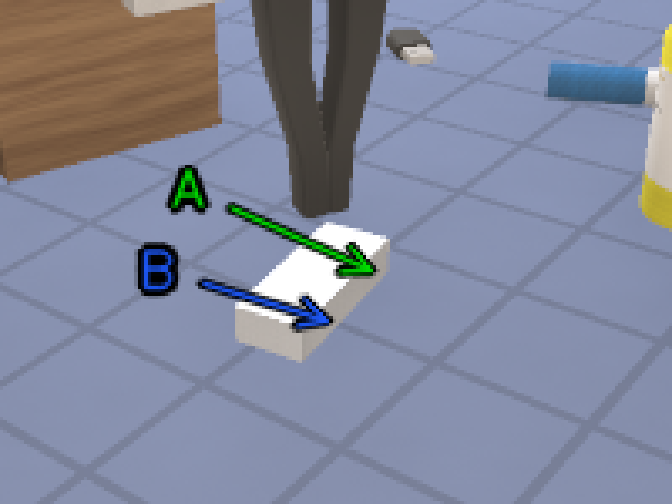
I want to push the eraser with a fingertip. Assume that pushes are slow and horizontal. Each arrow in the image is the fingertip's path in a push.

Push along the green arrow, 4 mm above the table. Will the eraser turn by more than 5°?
Yes
